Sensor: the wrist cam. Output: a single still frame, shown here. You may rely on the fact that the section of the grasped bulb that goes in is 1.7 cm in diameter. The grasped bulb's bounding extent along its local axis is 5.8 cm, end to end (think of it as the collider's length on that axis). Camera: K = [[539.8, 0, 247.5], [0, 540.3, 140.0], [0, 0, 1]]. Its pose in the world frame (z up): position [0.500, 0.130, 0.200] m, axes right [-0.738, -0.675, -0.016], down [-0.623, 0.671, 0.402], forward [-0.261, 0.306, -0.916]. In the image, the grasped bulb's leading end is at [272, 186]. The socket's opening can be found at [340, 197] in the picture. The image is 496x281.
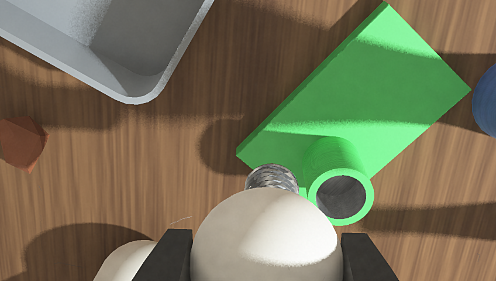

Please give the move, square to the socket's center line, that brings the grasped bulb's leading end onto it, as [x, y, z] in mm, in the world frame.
[-27.1, -6.9, 0.0]
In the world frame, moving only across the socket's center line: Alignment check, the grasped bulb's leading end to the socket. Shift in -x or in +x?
-x
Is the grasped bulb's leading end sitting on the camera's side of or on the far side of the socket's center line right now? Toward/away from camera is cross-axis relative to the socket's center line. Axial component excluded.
Camera's side
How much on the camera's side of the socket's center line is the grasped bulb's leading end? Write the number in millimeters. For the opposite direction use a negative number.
17.8
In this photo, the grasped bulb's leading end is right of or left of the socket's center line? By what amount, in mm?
21.6 mm left
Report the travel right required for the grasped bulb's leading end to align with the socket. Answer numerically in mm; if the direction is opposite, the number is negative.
21.6
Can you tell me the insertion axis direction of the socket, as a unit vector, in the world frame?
[0.00, 0.00, -1.00]
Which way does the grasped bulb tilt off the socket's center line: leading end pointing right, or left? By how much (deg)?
4 degrees right
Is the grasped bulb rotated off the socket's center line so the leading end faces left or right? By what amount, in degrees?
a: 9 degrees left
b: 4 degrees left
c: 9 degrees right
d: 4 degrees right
d
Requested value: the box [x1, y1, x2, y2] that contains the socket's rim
[315, 175, 366, 219]
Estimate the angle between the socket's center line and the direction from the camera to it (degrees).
31
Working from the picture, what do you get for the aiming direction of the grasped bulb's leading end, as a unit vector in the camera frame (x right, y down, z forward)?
[0.08, -0.42, 0.90]
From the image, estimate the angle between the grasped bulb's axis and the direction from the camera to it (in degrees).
30
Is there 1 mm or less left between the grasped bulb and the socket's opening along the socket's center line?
No
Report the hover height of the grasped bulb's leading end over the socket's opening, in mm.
16.3
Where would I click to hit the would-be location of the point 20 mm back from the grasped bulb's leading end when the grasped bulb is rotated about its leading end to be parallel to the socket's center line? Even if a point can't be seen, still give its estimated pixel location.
[273, 220]
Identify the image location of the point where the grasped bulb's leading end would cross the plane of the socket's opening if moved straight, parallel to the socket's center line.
[270, 163]
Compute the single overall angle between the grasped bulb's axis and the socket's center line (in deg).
4
